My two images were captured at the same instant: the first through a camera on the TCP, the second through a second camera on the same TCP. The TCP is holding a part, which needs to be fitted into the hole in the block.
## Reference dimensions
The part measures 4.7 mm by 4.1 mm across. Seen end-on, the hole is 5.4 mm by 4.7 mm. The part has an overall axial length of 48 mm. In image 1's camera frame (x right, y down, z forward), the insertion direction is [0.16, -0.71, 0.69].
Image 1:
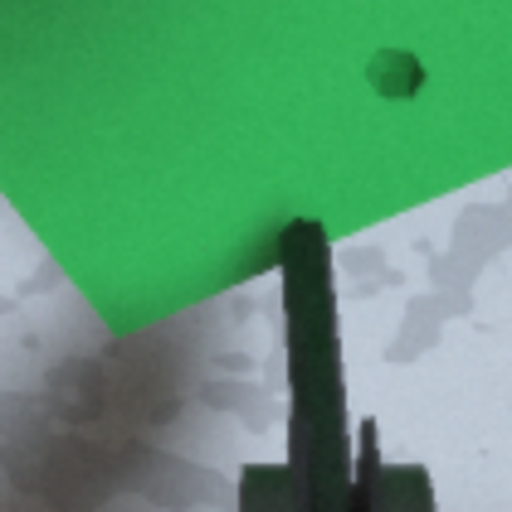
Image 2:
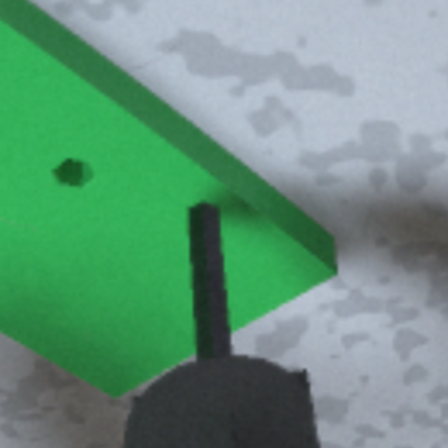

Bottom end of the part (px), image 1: x=304, y=235
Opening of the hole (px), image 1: x=394, y=76
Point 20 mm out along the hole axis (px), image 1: x=383, y=188
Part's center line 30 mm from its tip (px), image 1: x=323, y=462
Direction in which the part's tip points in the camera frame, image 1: [0.01, -0.77, 0.64]
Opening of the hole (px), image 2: x=74, y=175
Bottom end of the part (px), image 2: x=203, y=214
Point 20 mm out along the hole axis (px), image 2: x=62, y=291
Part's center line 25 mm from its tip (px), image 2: x=213, y=345
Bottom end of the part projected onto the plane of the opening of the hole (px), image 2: x=203, y=197
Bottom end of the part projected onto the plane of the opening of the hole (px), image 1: x=307, y=217

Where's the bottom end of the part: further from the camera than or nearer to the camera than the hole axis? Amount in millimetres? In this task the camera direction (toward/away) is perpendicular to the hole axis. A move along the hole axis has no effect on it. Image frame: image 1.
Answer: Further, 16.0 mm

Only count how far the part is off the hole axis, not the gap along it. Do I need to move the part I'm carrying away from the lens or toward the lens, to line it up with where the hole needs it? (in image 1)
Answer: I need to move it toward the lens.

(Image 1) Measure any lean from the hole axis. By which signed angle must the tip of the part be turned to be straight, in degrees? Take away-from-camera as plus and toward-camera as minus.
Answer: +4°

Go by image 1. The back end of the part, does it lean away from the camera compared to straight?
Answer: Yes

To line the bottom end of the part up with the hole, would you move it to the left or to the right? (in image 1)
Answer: Right

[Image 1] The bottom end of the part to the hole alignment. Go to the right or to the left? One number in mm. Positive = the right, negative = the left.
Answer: 6.0

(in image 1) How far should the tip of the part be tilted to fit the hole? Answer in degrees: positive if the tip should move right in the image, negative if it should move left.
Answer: +9°

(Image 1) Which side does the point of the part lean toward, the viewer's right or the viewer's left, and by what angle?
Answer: The viewer's left, 9°
